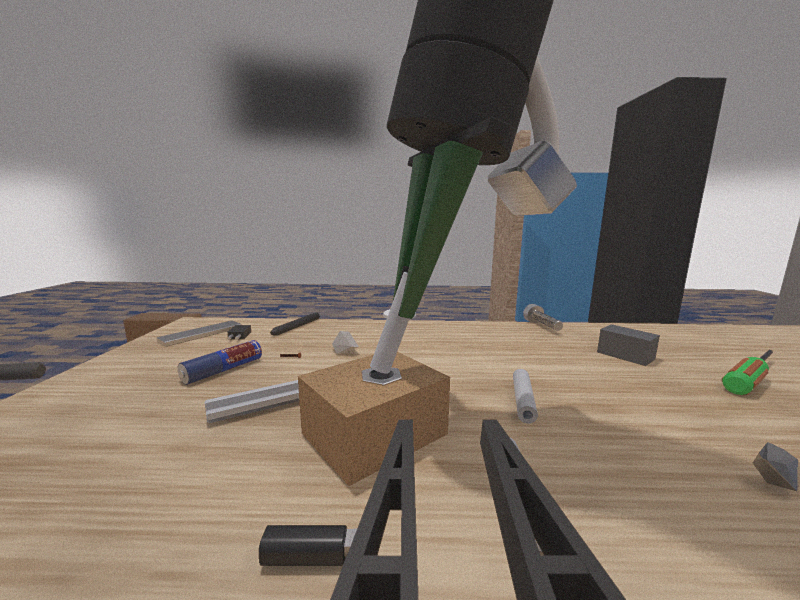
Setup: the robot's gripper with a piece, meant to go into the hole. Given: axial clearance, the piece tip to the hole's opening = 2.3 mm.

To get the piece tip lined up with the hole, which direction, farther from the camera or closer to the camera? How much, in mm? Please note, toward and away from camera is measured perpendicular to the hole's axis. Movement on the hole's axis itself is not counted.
Closer, 2.7 mm

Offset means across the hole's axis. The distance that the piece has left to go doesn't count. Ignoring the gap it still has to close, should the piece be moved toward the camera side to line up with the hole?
Yes

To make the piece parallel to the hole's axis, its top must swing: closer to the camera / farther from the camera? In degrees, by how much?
Closer, 4°

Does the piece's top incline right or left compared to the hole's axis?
Right
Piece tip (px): [379, 368]
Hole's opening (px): [381, 373]
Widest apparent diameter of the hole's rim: 21 px
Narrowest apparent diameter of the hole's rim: 9 px
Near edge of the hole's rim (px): [381, 378]
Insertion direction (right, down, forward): [-0.01, 0.97, 0.24]
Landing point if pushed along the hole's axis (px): [379, 371]
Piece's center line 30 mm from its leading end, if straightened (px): [379, 321]
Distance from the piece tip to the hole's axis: 2.9 mm
